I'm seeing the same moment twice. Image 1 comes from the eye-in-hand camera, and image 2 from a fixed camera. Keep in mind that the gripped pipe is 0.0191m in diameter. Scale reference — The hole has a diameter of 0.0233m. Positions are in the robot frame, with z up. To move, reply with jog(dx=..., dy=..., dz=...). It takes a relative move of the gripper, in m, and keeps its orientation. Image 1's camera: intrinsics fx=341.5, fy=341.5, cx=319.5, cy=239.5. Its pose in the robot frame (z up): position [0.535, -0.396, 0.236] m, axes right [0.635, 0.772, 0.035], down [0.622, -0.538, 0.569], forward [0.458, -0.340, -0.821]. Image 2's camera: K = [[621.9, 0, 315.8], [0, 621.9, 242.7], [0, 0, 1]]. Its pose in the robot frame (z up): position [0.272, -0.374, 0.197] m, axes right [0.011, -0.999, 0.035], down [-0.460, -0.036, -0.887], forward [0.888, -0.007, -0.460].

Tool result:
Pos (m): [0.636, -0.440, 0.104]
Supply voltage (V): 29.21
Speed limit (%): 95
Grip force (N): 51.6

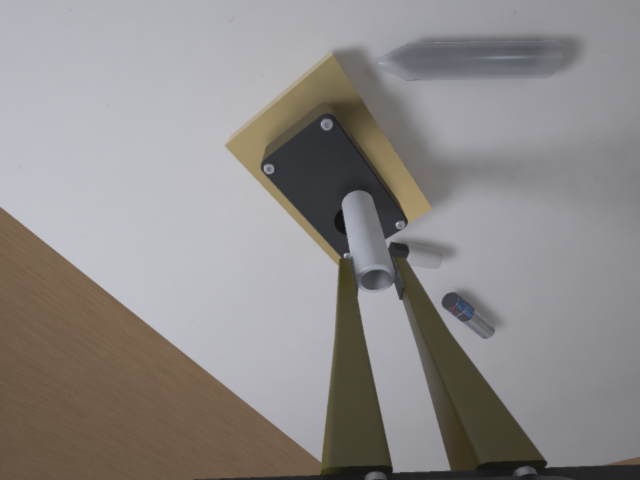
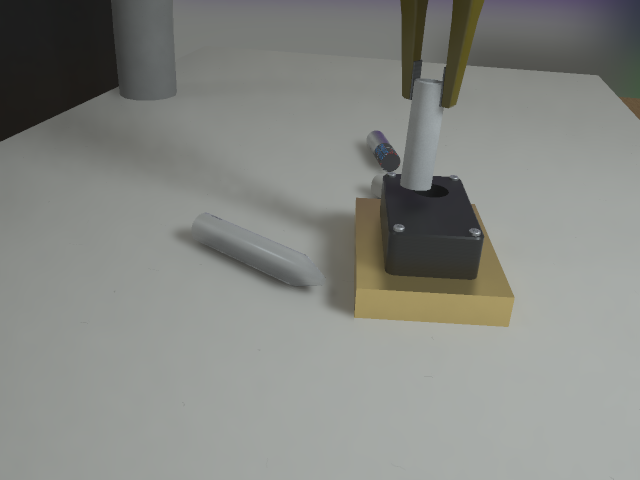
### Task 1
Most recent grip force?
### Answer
51.6 N

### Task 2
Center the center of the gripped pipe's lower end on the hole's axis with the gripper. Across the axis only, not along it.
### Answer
jog(dx=0.011, dy=-0.012, dz=0.000)

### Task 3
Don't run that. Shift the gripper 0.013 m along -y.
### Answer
jog(dx=0.000, dy=-0.013, dz=0.000)
